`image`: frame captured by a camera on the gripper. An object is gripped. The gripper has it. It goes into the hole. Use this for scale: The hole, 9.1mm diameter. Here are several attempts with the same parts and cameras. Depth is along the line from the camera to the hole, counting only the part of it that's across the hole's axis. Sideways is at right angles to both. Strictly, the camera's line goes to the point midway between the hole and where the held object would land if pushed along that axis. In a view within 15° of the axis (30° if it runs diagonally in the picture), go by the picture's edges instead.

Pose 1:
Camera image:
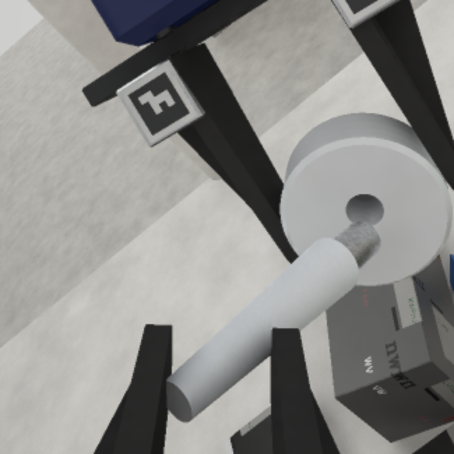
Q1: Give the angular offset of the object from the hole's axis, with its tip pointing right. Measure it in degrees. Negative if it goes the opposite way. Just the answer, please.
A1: +32
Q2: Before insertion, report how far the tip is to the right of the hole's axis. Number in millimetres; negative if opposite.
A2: -0.1
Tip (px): (365, 237)
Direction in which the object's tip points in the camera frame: [0.66, -0.27, 0.70]

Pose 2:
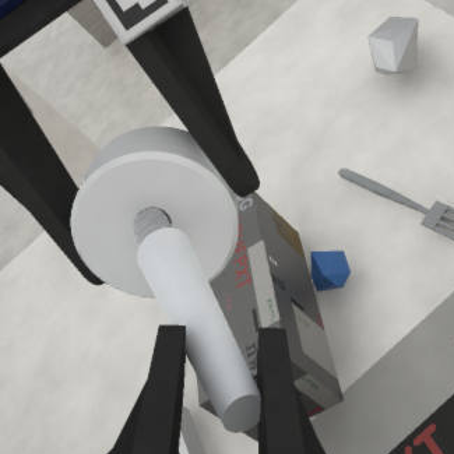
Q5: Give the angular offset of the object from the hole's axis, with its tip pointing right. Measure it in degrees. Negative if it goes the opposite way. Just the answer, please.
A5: -21
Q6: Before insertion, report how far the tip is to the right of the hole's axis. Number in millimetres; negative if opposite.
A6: -1.0
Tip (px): (149, 222)
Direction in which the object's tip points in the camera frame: [-0.36, -0.30, 0.88]

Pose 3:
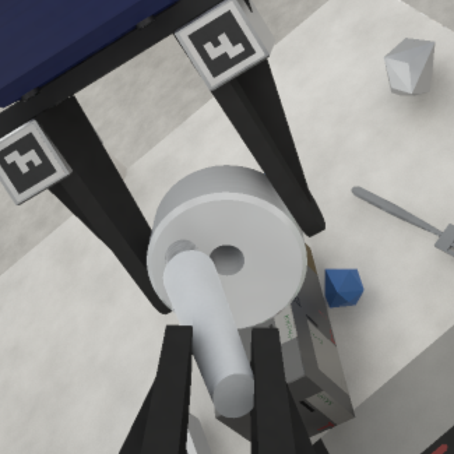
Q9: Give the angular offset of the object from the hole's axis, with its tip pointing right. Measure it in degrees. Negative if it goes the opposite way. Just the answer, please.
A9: -12
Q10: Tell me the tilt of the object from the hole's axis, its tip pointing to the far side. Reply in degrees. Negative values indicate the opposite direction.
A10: +14
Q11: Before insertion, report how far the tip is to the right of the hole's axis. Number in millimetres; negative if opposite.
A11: -11.2
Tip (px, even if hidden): (181, 255)
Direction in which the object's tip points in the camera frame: [-0.22, -0.09, 0.97]

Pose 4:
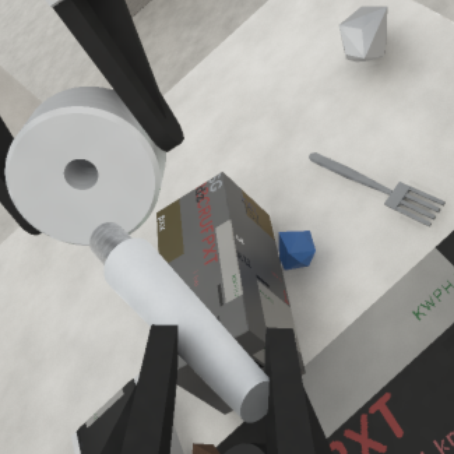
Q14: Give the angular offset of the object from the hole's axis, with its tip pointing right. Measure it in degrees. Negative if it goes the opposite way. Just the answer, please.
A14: -31
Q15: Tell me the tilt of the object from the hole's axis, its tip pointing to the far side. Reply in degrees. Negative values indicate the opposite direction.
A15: +16
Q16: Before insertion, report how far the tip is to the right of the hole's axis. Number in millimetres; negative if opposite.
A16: +11.2
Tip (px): (105, 238)
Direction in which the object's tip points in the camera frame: [-0.56, -0.24, 0.79]

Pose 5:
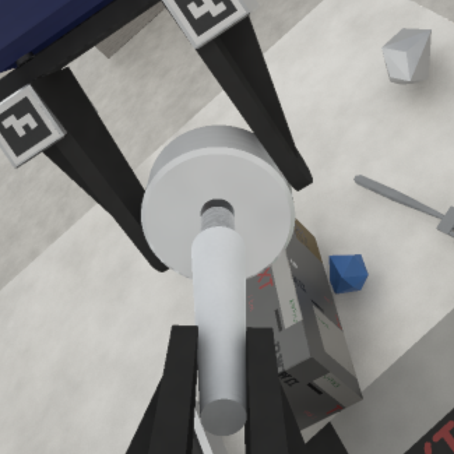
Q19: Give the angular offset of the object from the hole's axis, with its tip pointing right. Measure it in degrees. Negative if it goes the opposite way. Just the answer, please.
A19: -2
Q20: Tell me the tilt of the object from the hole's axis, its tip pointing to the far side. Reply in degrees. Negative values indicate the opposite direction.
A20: 0
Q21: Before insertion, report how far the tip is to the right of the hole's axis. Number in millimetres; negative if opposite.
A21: 0.0
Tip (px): (217, 221)
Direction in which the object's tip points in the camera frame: [-0.04, -0.30, 0.95]

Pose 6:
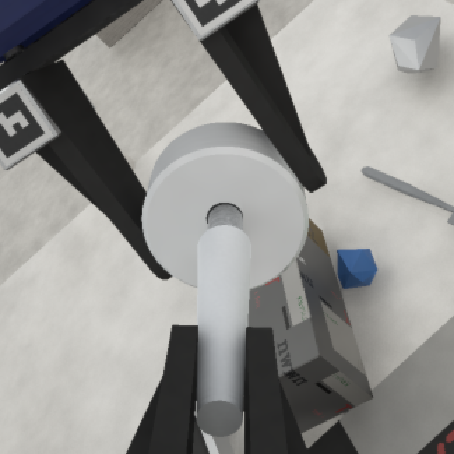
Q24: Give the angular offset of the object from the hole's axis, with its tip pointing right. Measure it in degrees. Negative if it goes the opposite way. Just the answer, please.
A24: 0
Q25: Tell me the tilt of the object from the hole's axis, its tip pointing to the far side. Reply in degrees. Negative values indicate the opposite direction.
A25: 0
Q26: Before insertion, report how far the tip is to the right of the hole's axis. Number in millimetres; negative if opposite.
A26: +0.2
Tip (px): (225, 219)
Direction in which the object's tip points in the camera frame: [0.00, -0.31, 0.95]
